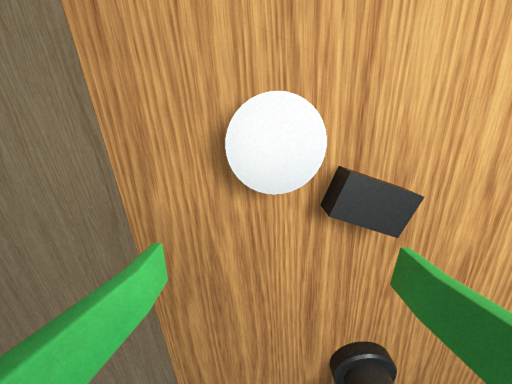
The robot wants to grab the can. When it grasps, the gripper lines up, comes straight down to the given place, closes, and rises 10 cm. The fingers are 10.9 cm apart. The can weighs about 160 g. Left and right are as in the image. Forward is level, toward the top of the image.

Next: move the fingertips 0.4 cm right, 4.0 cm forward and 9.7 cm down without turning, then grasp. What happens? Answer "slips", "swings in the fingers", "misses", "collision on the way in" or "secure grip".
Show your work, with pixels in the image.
Open fingertips: (213, 151) and (338, 153)
Their height above the table: 3.0 cm
Way in: clear.
The fingers overlap it by 0.5 cm from their tips.
Width at the pads: 8.4 cm
Once gripped, the pads press on it head-on.
Weight: about 160 g
Center of mass: (274, 144), 0.5 cm horizontally from the middle of where it's gripped
The pads can hold that.
Answer: secure grip

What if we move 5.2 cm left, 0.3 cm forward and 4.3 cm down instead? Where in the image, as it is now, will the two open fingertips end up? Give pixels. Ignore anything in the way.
(118, 215) and (277, 218)

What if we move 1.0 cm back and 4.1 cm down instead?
(194, 235) and (352, 238)

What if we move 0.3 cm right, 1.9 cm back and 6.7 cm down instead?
(208, 228) and (340, 231)

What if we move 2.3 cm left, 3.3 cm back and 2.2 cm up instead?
(100, 358) and (355, 365)

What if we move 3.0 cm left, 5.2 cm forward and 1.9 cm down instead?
(105, 147) and (329, 149)

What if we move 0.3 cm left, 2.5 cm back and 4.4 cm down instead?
(193, 251) and (342, 254)

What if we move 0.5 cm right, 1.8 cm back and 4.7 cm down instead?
(204, 241) and (354, 243)

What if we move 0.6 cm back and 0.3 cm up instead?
(164, 276) and (395, 281)
